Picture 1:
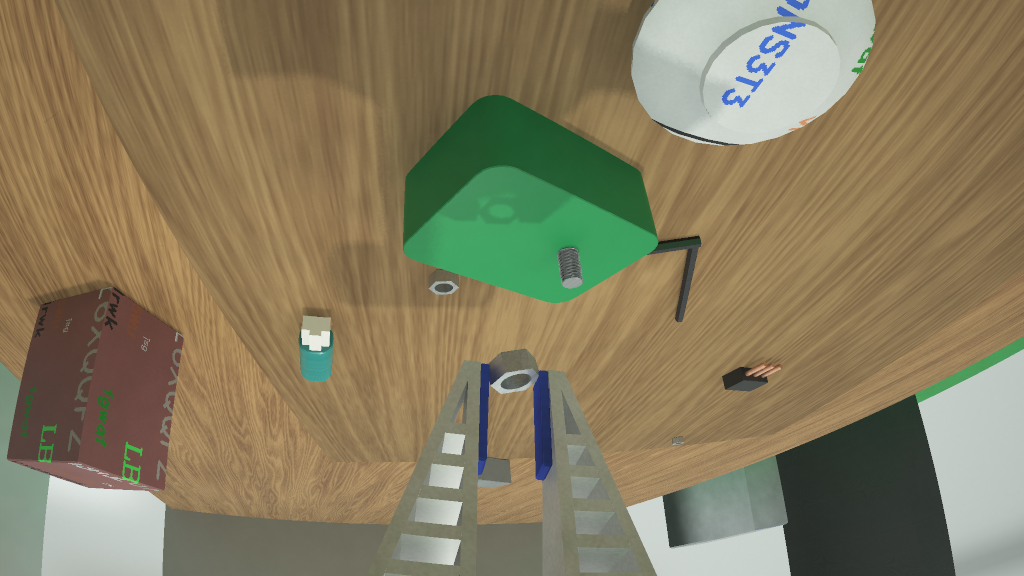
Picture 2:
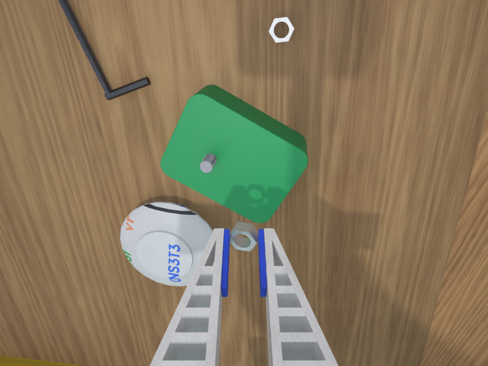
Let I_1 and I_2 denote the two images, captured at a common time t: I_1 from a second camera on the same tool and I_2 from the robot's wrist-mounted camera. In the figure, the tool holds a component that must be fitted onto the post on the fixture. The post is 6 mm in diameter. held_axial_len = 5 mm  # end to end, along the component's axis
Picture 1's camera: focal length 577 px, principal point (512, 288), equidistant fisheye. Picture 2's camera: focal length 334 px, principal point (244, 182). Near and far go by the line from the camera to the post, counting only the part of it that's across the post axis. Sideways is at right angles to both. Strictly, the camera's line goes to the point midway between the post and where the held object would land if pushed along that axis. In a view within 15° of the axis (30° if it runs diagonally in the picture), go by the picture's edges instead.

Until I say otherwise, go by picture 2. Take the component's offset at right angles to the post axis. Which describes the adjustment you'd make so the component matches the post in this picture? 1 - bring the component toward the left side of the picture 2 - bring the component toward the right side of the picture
1
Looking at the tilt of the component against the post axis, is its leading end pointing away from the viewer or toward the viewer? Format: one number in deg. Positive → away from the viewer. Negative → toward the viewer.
-11
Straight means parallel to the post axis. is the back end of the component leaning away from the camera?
yes
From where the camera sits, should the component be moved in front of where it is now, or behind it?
in front
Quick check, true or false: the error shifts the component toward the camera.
False
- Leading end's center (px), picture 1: (510, 361)
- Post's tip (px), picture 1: (572, 283)
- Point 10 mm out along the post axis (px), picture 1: (577, 317)
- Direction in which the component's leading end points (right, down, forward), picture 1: [-0.24, -0.79, 0.57]
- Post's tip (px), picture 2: (205, 167)
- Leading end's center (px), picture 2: (245, 231)
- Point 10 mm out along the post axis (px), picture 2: (200, 176)
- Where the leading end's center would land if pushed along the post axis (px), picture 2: (253, 197)
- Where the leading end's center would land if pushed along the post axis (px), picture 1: (501, 253)
